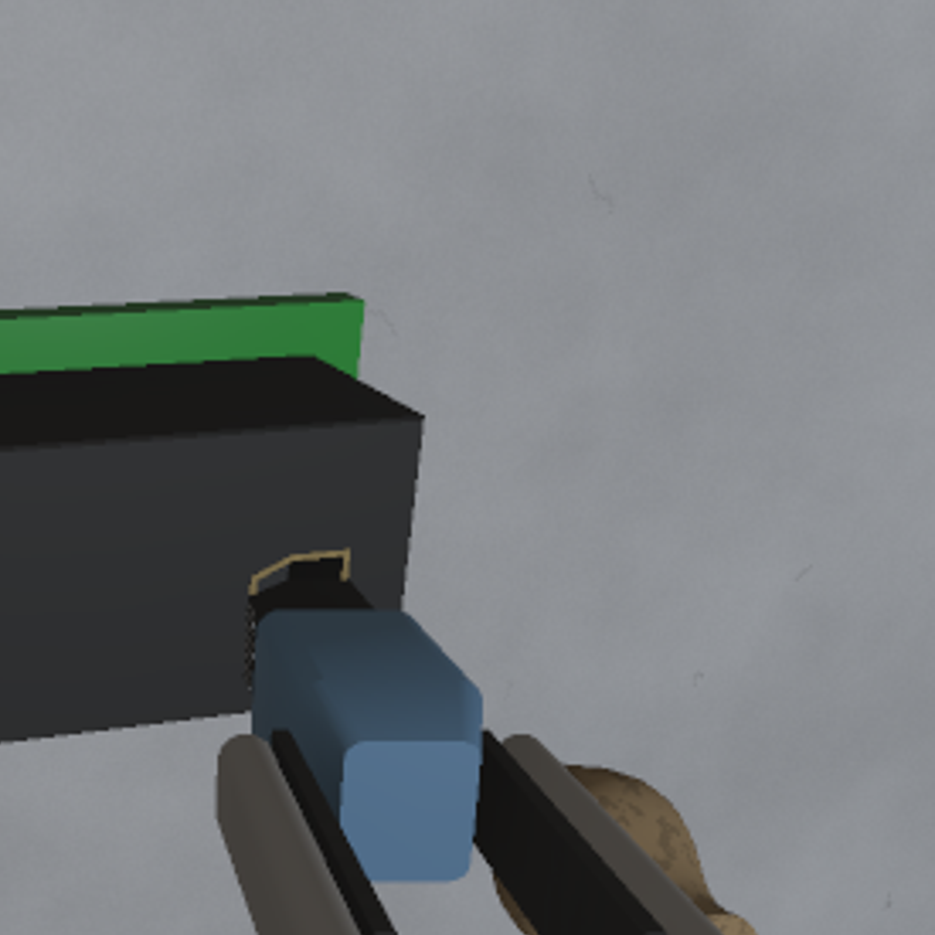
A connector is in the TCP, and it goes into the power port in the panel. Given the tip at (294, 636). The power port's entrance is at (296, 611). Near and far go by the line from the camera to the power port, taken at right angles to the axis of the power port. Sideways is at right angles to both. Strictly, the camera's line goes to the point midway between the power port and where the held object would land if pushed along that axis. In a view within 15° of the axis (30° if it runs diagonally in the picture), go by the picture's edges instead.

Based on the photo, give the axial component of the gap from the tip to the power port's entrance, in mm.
12
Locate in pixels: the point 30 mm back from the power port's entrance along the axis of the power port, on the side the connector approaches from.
(427, 744)
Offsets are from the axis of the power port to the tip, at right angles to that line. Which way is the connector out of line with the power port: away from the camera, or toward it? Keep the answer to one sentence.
It is out of line toward the camera.
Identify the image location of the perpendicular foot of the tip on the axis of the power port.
(343, 659)
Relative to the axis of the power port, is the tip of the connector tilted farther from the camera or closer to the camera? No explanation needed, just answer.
Farther
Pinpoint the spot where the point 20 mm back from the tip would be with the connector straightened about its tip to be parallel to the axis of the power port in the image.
(384, 732)
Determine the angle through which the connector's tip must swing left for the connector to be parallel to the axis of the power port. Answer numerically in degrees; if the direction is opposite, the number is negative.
5
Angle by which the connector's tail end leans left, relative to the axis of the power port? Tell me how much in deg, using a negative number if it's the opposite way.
5
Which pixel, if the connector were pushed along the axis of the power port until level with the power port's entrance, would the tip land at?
(250, 589)
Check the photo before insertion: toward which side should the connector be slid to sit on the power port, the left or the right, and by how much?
The right, 2 mm
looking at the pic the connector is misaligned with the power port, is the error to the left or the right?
to the left
